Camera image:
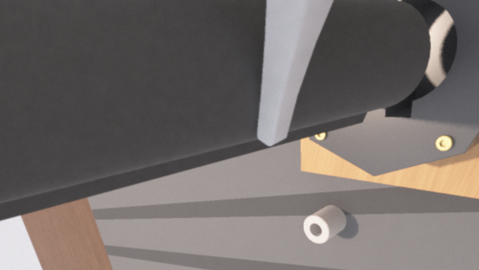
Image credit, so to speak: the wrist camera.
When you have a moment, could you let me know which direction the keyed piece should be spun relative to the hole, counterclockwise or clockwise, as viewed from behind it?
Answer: Counterclockwise
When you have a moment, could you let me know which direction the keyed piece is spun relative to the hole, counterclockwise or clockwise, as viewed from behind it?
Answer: Clockwise
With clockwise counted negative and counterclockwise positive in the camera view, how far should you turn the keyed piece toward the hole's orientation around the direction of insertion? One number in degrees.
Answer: +23.7°
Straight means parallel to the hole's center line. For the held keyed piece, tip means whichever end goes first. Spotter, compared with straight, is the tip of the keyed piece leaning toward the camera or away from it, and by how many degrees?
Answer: Toward the camera, 6.0°
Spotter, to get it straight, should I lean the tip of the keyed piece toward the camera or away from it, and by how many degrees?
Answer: Away from the camera, 6.0°
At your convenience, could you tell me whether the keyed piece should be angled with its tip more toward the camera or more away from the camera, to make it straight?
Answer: Away
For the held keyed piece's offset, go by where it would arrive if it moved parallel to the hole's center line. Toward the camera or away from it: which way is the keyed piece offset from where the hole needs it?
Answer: Away
